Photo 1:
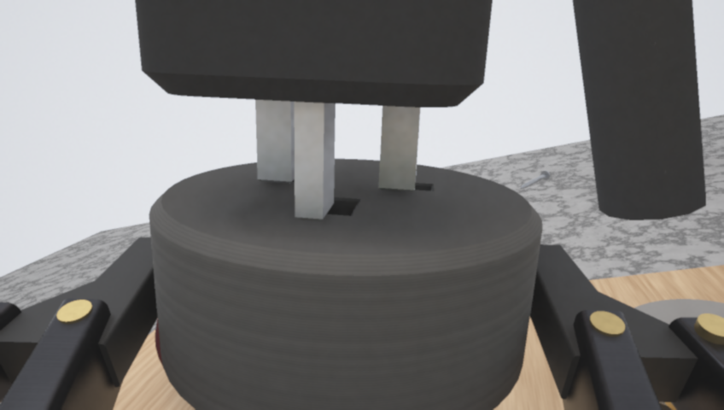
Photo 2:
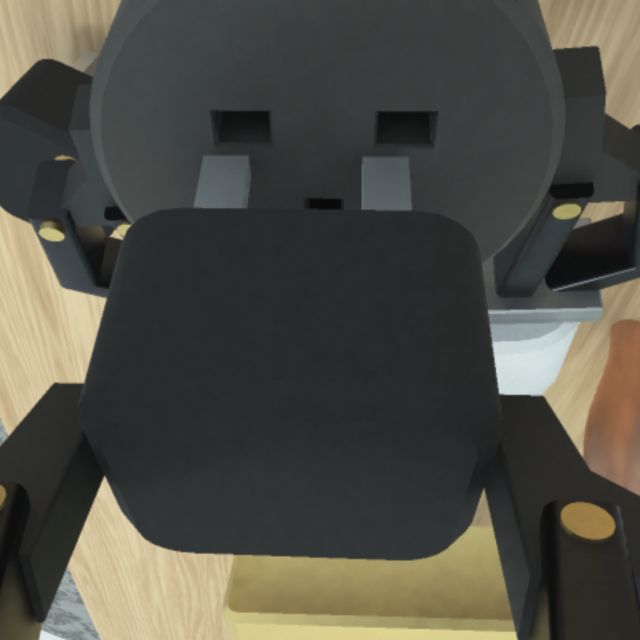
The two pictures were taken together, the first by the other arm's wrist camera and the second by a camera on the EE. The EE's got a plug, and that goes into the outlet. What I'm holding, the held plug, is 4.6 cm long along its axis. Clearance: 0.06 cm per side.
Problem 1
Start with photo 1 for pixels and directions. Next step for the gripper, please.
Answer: Move the plug 3.4 mm right and 5.0 mm away from the camera. Then slide it straight in.
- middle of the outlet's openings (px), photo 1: (346, 194)
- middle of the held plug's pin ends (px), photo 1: (325, 198)
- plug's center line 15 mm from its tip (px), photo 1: (326, 105)
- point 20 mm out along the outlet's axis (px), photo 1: (349, 74)
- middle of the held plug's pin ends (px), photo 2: (307, 215)
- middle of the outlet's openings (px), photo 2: (323, 184)
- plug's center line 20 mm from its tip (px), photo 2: (300, 318)
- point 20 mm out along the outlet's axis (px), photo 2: (318, 285)
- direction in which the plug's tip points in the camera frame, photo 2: [0.05, -0.78, 0.62]
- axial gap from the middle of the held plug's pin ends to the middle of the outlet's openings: 0.4 mm
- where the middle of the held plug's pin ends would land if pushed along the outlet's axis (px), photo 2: (307, 213)
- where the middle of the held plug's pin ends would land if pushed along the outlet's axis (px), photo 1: (325, 201)
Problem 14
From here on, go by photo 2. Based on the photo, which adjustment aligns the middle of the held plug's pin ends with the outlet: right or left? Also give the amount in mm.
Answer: 2.1 mm right
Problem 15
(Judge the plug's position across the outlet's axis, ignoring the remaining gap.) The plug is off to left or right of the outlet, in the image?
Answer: Left
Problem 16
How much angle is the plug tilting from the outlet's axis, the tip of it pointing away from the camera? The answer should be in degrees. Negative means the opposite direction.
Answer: -1
